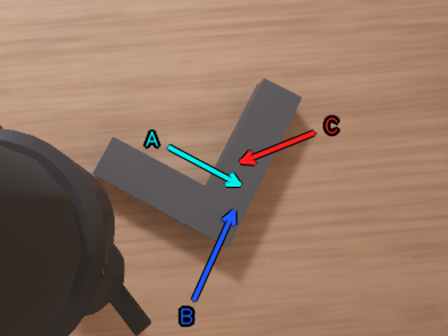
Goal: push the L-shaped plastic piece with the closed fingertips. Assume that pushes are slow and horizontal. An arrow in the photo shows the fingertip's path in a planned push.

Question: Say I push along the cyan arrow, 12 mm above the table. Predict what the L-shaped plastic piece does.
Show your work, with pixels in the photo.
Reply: The push goes from (169, 147) to (238, 184).
In the photo, it goes mostly right.
The center of mass is at (206, 169).
The push's line passes through the center of mass.
Pushing right, through the center of mass, slides it with almost no turn.
Answer: It slides along with almost no turn.
